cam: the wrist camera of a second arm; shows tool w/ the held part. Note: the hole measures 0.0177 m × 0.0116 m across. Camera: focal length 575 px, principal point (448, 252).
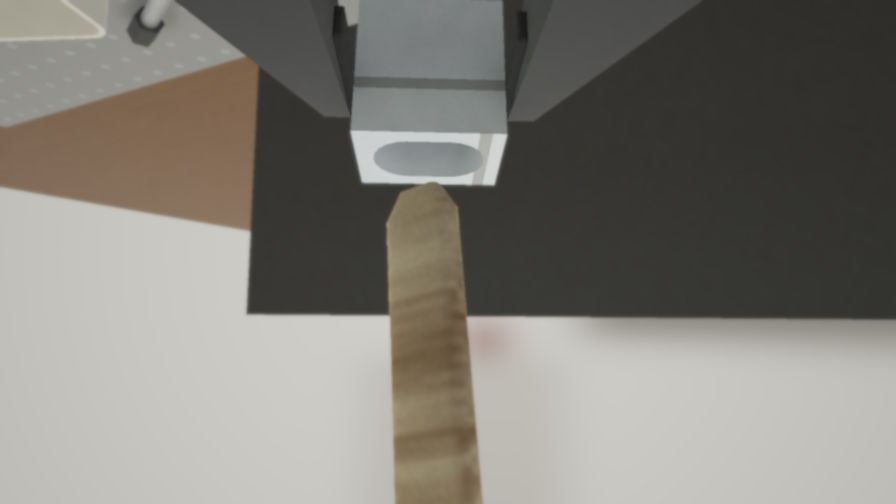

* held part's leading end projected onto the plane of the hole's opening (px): (421, 122)
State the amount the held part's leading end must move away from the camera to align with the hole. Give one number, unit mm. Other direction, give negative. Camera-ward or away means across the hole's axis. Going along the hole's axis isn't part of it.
11.1
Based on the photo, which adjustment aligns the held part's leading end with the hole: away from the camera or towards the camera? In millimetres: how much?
11.1 mm away
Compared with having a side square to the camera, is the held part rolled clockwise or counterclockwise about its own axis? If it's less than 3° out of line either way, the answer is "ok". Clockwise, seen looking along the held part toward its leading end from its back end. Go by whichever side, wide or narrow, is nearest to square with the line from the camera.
counterclockwise
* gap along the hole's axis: 10.7 mm
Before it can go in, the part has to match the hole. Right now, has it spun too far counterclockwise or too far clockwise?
counterclockwise
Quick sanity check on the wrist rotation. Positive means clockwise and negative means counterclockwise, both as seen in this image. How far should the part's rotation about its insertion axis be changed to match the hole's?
32°
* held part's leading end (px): (420, 190)
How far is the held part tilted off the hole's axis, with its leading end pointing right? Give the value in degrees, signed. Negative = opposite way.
-4
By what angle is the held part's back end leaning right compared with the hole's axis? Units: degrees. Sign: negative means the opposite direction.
4
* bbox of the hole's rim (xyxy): [373, 141, 483, 177]
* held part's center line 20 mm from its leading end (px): (428, 332)
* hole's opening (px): (428, 160)
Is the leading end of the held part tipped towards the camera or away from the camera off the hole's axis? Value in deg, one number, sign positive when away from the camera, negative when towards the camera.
6
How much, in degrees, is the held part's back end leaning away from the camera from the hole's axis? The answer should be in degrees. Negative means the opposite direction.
-6
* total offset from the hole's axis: 11.2 mm
